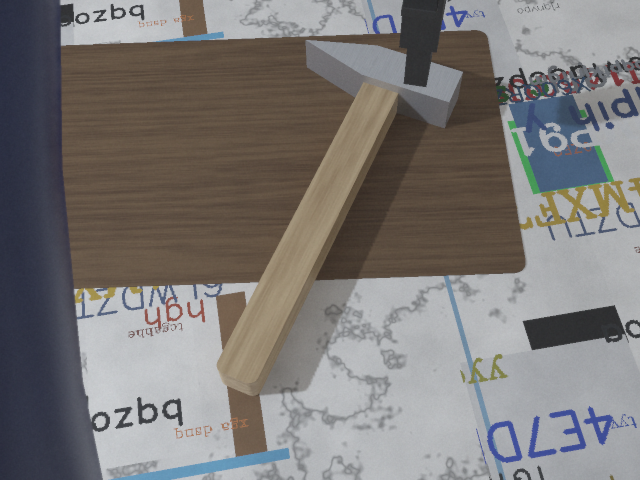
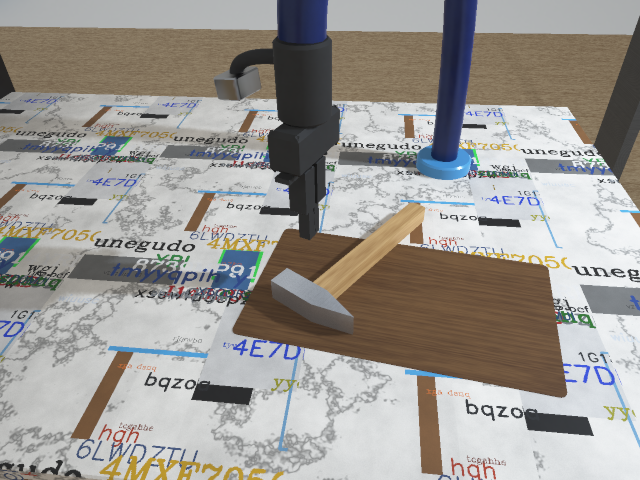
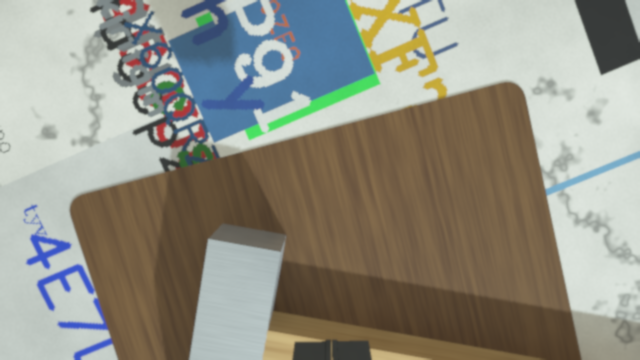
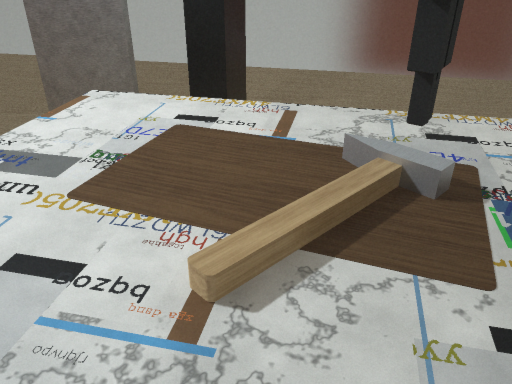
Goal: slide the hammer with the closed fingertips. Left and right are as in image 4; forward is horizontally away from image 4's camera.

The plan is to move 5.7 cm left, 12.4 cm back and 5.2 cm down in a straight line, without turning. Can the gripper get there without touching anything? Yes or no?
Yes
